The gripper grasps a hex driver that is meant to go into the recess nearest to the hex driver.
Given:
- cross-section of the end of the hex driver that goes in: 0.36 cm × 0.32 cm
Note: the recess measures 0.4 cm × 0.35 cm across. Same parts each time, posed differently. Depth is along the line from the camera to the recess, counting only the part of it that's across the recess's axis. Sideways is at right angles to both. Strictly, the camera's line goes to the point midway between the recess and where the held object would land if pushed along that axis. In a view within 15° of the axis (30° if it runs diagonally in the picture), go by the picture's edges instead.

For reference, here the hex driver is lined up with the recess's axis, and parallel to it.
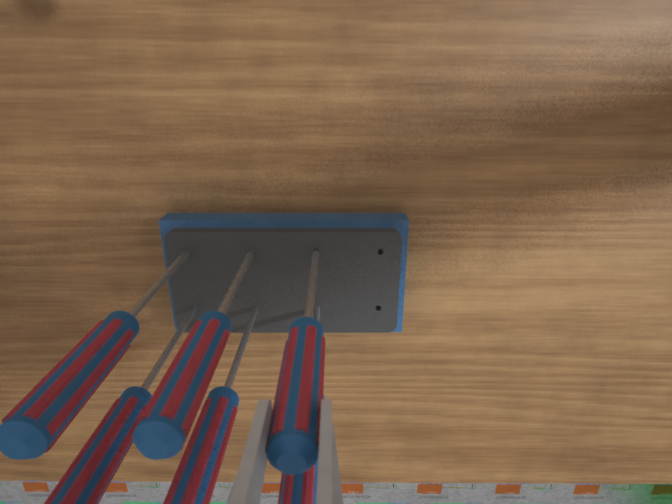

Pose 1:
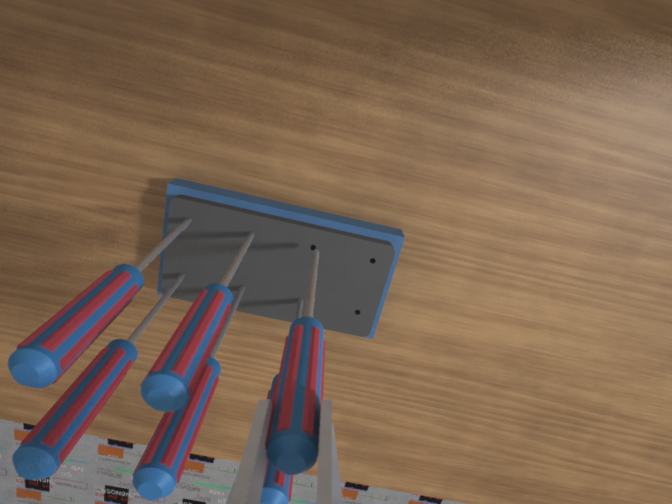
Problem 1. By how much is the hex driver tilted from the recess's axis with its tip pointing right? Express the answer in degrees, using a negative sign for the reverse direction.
0.0
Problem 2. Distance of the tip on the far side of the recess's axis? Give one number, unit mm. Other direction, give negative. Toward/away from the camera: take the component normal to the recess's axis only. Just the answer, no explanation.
-2.4
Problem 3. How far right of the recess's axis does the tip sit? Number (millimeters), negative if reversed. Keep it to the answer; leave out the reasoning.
2.2
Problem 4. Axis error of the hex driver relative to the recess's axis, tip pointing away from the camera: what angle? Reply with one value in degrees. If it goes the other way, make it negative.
0.0
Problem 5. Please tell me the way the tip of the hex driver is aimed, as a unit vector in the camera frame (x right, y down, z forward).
[0.00, -0.37, 0.93]

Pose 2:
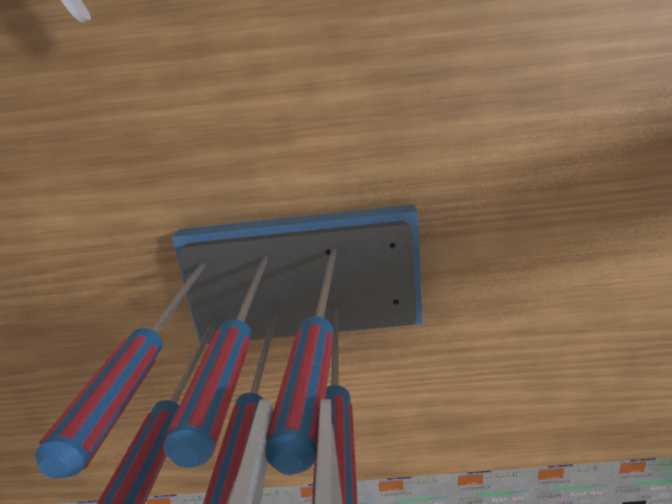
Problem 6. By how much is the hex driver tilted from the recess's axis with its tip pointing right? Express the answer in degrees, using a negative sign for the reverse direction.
4.2
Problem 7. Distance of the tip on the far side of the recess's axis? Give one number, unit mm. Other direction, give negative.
-1.9
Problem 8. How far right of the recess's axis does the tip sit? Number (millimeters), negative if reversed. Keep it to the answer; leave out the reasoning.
3.0
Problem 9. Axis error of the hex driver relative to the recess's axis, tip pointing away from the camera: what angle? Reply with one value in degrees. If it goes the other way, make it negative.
-0.6
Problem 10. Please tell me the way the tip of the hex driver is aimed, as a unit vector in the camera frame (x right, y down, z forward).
[0.07, -0.37, 0.93]

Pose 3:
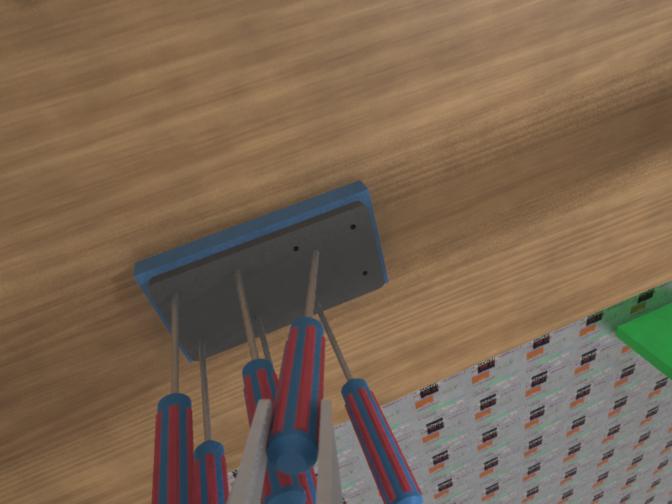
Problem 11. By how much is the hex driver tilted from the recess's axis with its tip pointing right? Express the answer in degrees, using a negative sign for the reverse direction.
12.6
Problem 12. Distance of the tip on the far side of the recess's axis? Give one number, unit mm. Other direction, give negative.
0.0
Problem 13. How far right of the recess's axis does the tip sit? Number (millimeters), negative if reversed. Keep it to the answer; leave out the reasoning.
9.8
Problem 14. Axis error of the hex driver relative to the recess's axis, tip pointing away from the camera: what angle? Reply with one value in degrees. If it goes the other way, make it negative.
15.5
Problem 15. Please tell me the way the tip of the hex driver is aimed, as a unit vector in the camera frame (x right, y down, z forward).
[0.00, -0.36, 0.93]

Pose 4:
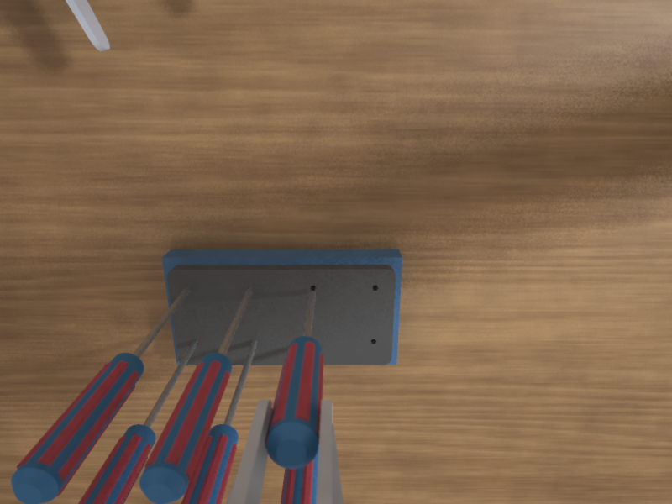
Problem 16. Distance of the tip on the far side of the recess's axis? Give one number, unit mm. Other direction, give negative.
1.4
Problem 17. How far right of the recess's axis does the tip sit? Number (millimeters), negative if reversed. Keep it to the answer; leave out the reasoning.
0.2
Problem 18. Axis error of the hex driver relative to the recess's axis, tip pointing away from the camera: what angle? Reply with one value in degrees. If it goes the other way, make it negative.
8.9
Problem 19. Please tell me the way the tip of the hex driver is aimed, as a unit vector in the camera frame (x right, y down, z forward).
[-0.02, -0.18, 0.98]

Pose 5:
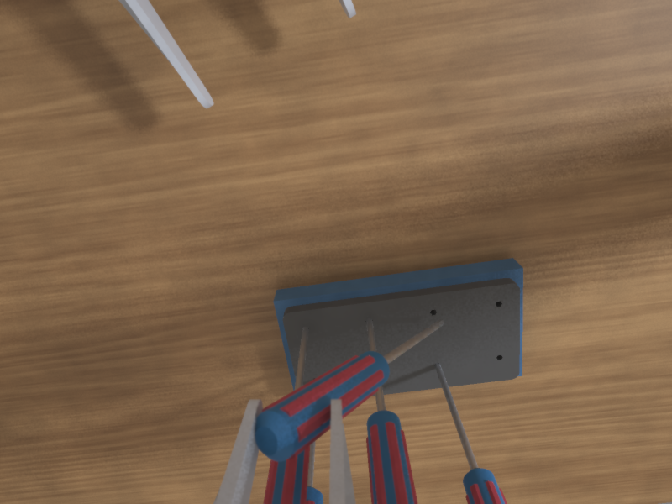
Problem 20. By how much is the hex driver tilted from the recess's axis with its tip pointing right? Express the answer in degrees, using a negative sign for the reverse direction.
21.1
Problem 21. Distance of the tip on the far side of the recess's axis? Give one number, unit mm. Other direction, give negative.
1.2
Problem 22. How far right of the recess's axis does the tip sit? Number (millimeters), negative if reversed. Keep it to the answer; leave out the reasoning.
1.9
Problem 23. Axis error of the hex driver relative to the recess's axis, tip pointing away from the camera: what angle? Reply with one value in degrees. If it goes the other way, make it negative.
28.2
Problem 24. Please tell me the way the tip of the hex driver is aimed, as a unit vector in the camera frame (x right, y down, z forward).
[0.51, -0.07, 0.86]

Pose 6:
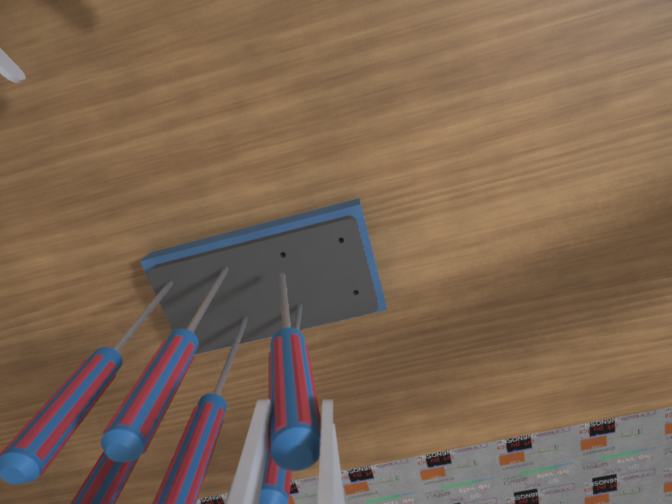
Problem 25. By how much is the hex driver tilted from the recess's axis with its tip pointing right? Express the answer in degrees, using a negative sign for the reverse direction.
-6.2
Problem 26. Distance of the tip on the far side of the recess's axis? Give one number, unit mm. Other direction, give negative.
4.7
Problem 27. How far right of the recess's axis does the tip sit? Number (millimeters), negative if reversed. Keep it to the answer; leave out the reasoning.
3.0
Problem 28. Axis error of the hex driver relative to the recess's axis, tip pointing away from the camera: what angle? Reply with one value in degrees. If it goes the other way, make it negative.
8.2
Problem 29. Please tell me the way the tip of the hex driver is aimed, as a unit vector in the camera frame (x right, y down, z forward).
[-0.15, -0.26, 0.95]
